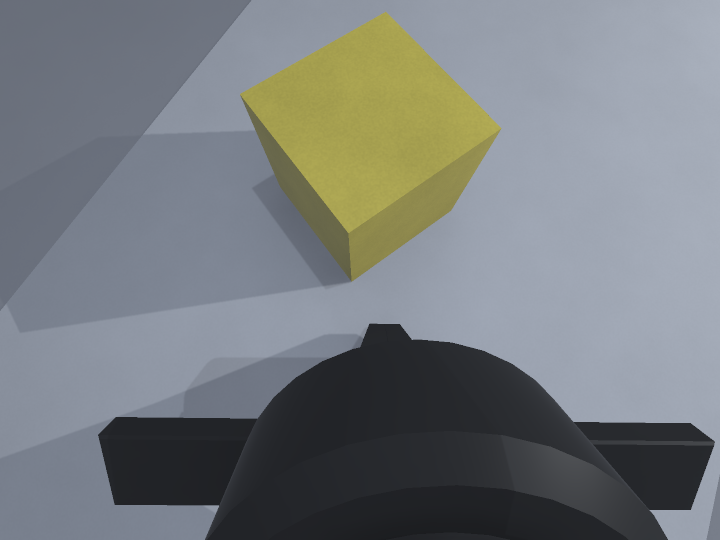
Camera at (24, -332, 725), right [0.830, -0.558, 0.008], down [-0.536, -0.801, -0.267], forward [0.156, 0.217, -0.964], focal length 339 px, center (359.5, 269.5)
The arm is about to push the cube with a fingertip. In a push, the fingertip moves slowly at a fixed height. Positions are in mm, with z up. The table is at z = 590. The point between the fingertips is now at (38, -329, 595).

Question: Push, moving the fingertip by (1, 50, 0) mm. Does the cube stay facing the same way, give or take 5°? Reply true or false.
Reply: false

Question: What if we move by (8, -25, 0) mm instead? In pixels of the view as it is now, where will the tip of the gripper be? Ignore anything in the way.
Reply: (442, 379)
